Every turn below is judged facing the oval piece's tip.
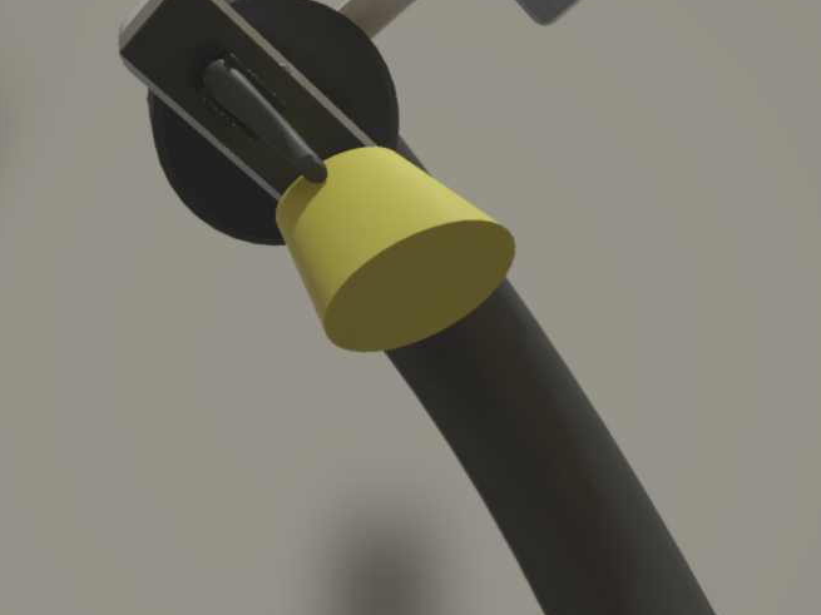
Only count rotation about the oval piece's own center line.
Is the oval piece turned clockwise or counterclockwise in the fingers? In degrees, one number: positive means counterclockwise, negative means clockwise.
-21
